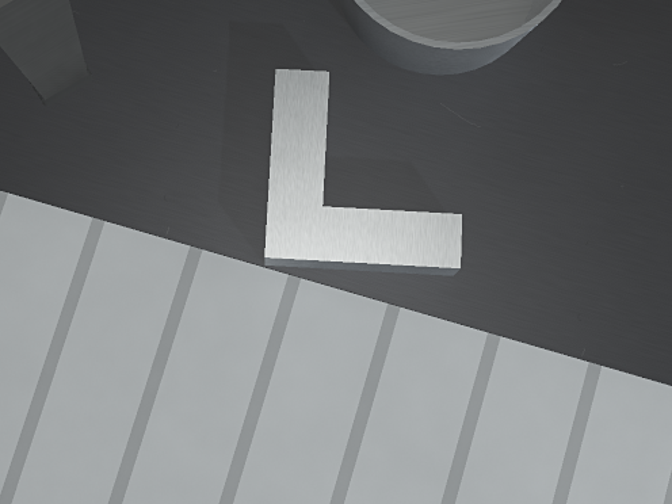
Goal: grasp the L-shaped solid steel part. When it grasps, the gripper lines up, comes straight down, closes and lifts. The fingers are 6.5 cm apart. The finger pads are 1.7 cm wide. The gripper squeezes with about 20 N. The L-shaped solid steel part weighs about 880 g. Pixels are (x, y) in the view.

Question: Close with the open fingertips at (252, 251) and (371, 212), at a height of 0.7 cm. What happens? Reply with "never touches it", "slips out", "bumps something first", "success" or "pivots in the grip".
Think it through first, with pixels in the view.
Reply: Way in: a finger hits the L-shaped solid steel part at (382, 222).
Answer: bumps something first
